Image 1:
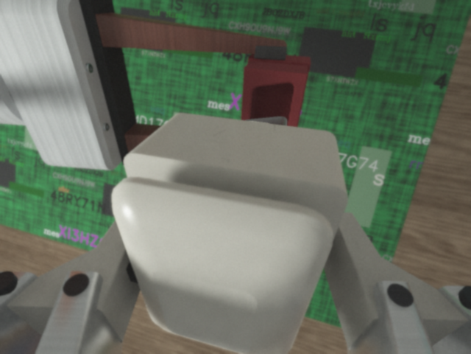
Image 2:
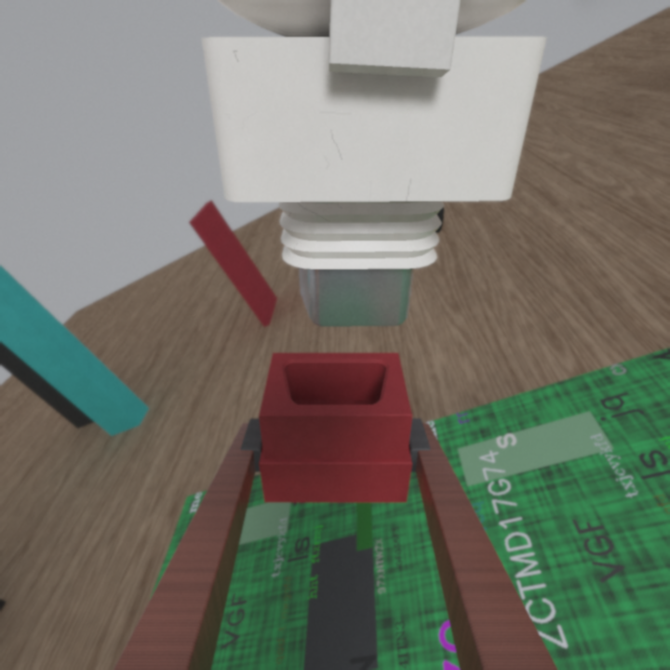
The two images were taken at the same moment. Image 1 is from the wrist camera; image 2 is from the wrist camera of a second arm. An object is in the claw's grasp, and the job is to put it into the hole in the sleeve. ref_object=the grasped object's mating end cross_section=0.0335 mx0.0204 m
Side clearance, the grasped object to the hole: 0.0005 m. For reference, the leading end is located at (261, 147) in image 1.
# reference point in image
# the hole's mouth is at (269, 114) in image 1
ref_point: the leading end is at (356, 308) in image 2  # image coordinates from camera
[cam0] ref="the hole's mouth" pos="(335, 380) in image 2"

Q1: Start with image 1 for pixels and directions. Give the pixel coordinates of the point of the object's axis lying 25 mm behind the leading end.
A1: (251, 176)
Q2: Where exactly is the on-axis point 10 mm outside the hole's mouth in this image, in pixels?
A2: (267, 121)
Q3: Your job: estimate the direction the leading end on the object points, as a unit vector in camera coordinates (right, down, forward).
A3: [0.24, -0.56, 0.80]
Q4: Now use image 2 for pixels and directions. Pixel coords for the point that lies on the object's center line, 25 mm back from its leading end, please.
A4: (359, 223)
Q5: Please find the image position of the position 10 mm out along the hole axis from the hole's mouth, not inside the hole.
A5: (335, 355)
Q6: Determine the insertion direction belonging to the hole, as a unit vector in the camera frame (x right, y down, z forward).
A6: [0.00, 0.85, 0.53]
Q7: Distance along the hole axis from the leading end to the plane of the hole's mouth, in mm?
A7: 26.8 mm
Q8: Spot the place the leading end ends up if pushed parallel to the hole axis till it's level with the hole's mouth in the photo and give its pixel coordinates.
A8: (354, 380)
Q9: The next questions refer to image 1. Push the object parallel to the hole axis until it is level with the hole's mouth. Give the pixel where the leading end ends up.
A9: (267, 124)
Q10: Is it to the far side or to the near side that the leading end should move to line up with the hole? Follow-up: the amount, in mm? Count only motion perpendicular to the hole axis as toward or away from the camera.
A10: 6.1 mm to the near side
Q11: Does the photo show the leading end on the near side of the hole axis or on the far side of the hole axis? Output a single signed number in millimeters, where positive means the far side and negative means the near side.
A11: 6.1
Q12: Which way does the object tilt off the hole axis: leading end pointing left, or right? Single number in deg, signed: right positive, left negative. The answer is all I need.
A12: 1
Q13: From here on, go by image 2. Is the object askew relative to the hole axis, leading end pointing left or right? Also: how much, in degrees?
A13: 0°
